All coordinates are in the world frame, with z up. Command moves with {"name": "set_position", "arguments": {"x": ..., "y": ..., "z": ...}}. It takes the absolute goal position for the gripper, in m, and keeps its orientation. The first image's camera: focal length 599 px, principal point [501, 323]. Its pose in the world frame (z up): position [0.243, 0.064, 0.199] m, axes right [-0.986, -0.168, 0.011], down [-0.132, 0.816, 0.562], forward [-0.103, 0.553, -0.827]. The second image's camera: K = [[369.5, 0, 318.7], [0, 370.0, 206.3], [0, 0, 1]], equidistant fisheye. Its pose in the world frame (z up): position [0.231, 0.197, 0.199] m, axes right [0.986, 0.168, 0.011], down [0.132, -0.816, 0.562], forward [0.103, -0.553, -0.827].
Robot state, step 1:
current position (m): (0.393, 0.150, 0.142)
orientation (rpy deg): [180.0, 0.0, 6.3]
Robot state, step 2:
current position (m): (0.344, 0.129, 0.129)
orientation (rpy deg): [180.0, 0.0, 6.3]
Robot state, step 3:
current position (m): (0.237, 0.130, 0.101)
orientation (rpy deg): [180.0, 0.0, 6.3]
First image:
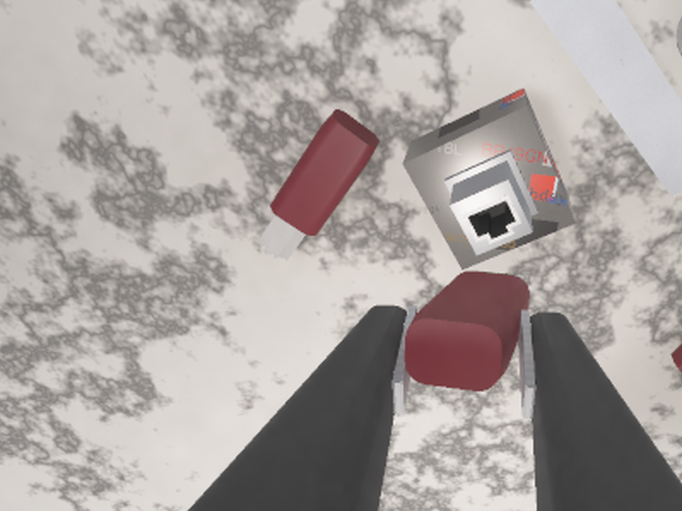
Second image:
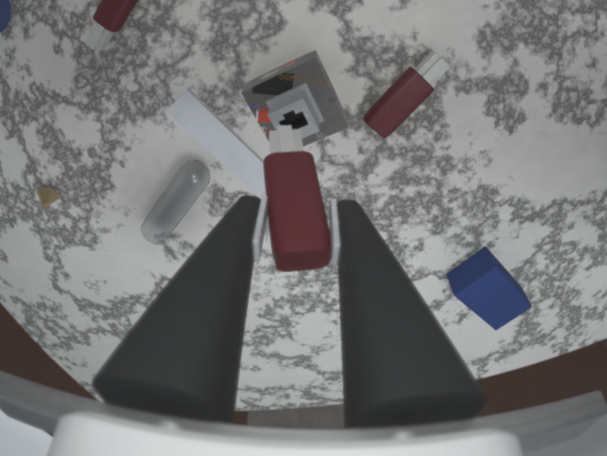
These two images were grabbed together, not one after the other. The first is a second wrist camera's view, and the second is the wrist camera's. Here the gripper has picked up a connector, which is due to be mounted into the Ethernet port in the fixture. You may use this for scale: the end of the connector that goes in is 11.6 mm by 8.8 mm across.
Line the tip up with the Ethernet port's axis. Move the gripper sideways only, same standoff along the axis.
{"name": "set_position", "arguments": {"x": 0.240, "y": 0.125, "z": 0.101}}

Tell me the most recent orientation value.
[180.0, 0.0, 6.3]

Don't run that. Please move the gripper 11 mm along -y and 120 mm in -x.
{"name": "set_position", "arguments": {"x": 0.117, "y": 0.119, "z": 0.101}}
